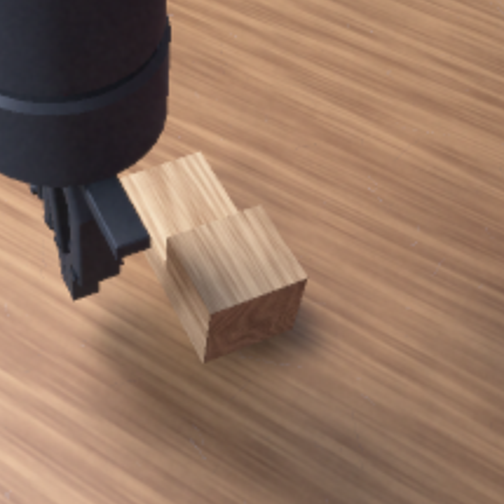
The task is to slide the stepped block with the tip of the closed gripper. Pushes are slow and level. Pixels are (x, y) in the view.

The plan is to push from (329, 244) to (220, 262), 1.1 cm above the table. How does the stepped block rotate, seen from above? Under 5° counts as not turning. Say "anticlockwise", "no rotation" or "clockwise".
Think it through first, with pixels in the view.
In the view, it goes mostly left.
The center of mass is at (212, 259). Projected to the push's height, it's at (211, 264).
The push's line passes through the center of mass.
Pushing left, through the center of mass, slides it with almost no turn.
Answer: no rotation
